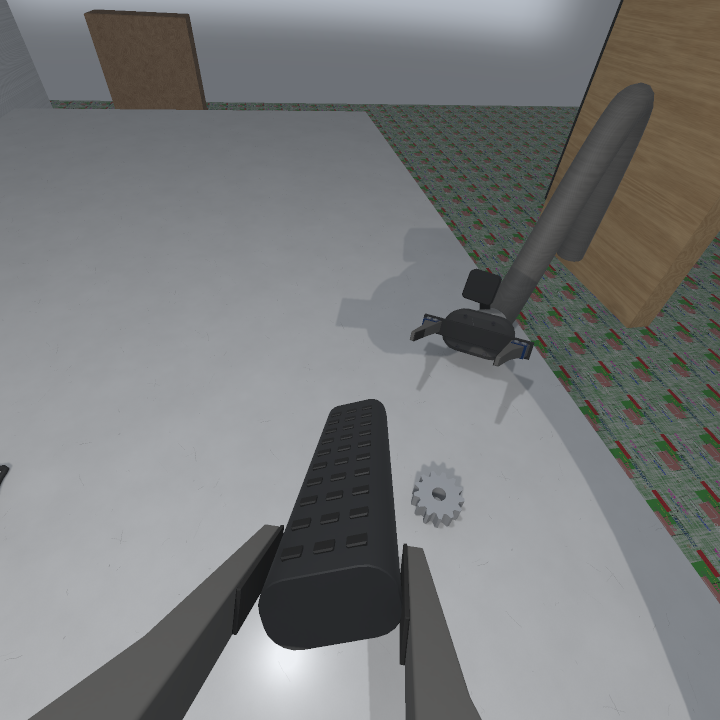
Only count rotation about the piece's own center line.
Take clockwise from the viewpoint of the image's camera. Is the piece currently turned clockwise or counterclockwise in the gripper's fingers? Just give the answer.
counterclockwise
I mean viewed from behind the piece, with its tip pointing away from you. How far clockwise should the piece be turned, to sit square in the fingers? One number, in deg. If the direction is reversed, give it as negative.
+18
